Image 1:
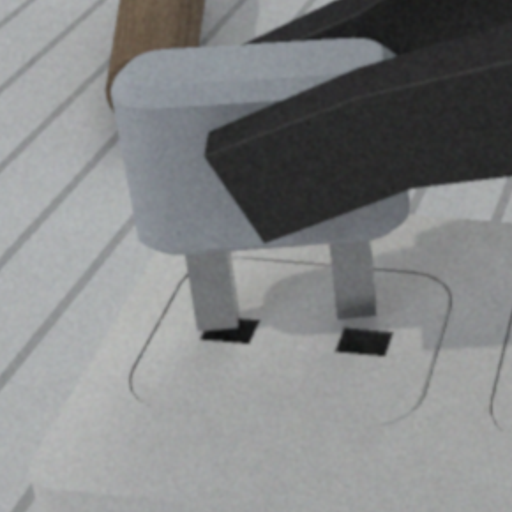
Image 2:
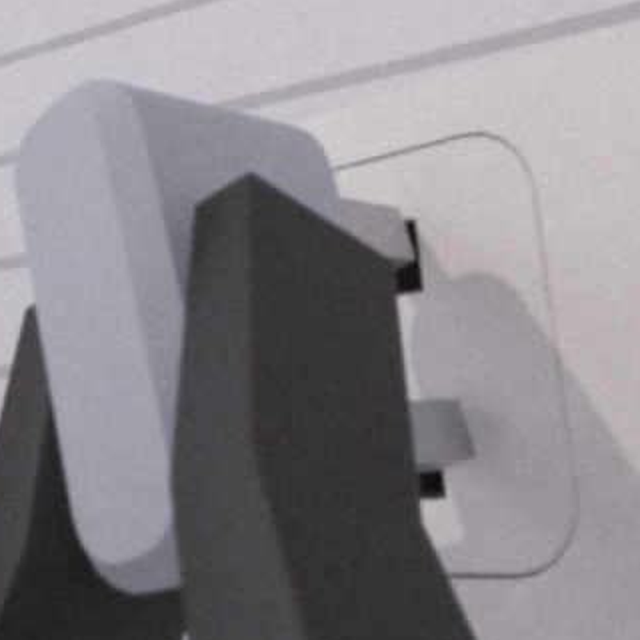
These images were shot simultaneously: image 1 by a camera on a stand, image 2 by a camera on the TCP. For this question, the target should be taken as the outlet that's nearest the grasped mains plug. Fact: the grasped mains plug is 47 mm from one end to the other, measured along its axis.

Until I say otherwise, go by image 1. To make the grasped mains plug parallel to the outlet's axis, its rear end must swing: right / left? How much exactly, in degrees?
1° right
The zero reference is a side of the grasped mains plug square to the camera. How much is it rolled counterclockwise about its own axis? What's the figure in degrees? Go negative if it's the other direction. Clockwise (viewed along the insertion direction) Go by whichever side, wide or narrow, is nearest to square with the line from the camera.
-7
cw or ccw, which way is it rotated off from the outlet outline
ccw
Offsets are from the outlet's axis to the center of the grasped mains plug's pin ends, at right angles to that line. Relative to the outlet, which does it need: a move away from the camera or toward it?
toward
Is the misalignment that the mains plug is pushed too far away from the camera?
Yes
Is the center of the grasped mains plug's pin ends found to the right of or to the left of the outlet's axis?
Left
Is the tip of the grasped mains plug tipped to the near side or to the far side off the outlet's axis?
Near side
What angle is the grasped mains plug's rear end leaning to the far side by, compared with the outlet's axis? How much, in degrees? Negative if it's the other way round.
2
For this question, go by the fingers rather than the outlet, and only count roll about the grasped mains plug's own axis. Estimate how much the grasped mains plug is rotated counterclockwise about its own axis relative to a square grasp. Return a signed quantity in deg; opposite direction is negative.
0
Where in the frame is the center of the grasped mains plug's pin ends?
(288, 318)
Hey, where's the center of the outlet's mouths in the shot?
(297, 335)
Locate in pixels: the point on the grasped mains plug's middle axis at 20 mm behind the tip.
(275, 215)
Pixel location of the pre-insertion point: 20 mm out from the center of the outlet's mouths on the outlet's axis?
(286, 236)
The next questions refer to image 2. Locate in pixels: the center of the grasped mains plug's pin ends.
(424, 334)
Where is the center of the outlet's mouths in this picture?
(409, 357)
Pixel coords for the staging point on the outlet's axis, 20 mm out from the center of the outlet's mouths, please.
(287, 361)
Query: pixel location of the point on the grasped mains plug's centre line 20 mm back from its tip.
(307, 329)
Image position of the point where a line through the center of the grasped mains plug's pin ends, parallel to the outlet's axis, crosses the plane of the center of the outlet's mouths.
(429, 334)
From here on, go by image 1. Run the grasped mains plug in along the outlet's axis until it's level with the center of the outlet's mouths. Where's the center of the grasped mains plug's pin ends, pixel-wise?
(289, 322)
